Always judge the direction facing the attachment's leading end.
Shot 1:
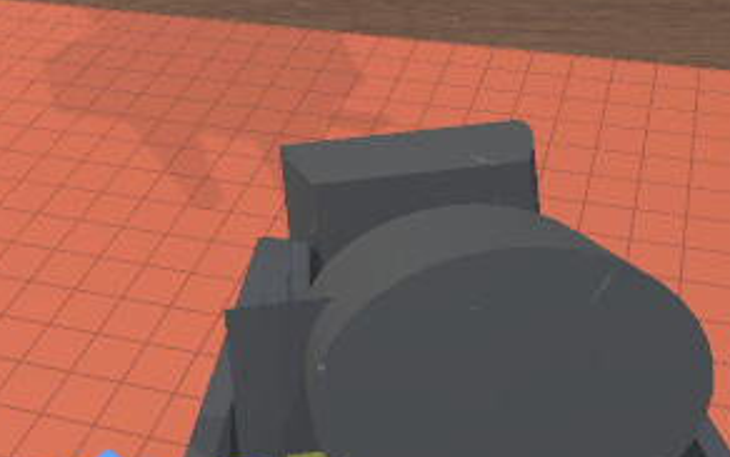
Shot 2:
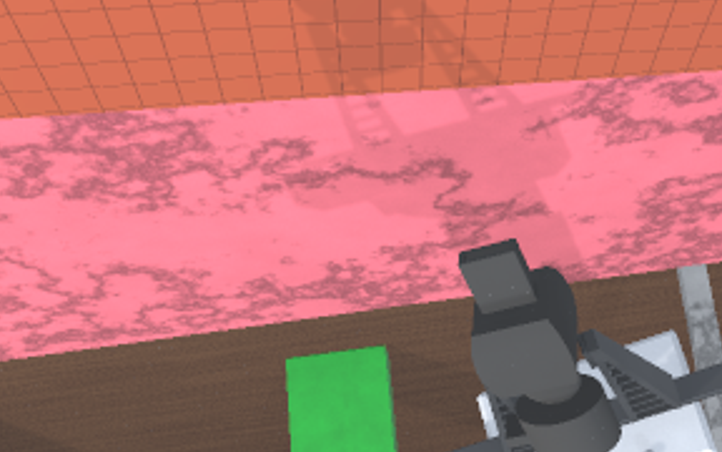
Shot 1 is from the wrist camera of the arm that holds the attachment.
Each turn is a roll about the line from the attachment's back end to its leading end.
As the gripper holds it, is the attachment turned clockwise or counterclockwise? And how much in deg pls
Clockwise, 9°
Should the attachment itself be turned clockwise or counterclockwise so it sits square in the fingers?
Counterclockwise
